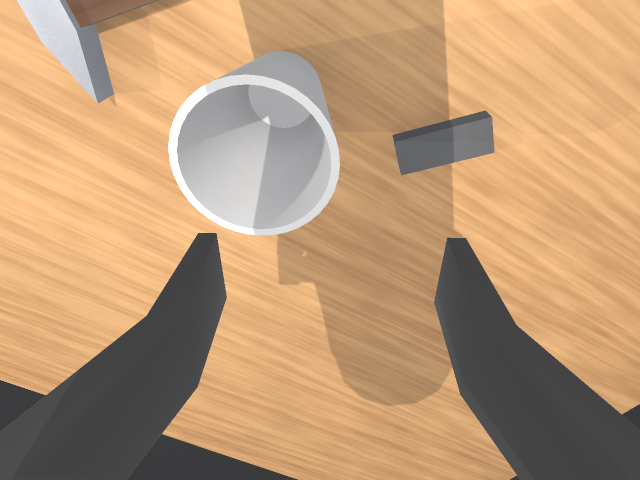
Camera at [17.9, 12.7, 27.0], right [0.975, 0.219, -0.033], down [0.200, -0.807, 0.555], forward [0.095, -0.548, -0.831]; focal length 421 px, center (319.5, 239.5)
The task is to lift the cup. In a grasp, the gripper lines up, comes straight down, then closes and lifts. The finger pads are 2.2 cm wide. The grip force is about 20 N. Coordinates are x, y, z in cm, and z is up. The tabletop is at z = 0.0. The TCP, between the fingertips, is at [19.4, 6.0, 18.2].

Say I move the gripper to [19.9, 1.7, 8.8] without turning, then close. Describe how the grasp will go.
A finger hits the cup on the way in.

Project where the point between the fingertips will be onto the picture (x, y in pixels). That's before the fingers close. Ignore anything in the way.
[321, 223]
